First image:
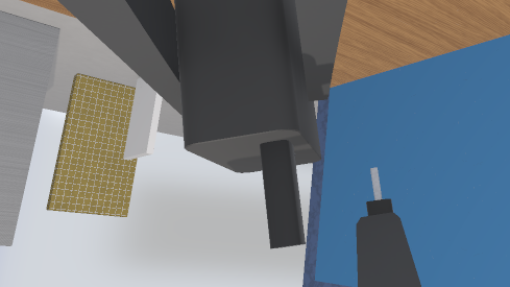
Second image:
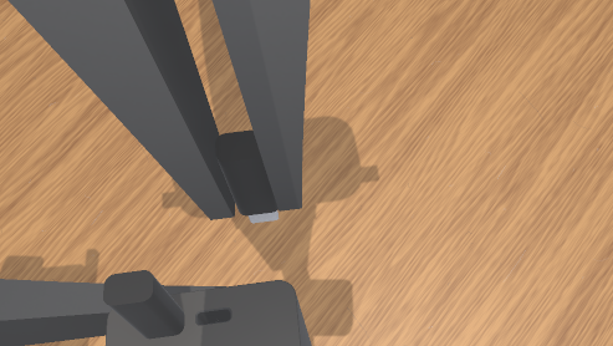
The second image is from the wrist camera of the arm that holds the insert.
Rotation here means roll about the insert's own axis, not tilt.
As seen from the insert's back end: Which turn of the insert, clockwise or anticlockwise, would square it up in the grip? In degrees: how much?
0.0°
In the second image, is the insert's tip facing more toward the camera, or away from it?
away
